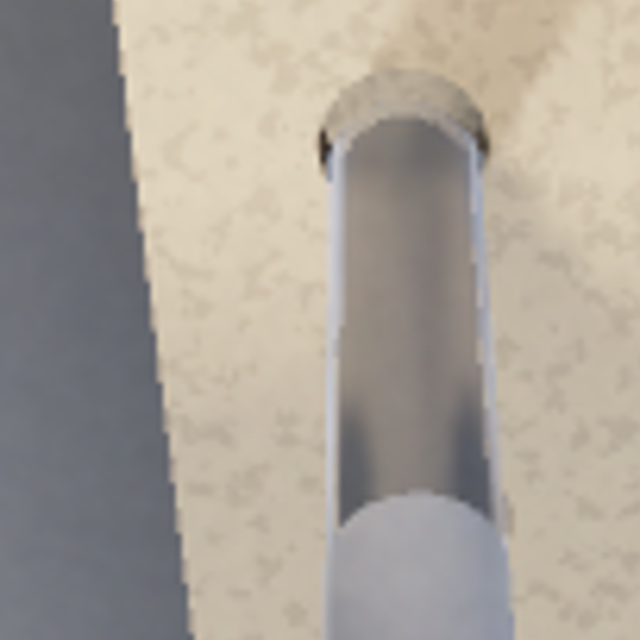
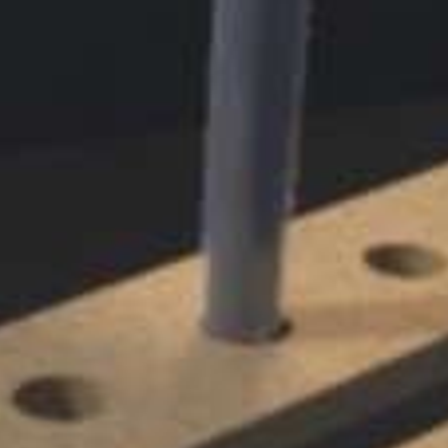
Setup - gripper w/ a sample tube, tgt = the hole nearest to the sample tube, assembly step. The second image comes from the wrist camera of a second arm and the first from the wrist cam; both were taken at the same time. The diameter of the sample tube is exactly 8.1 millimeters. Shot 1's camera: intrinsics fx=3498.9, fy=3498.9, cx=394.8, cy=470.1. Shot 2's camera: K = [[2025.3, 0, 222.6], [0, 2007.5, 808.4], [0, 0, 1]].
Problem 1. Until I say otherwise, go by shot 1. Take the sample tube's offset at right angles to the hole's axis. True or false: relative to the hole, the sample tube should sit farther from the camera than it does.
False
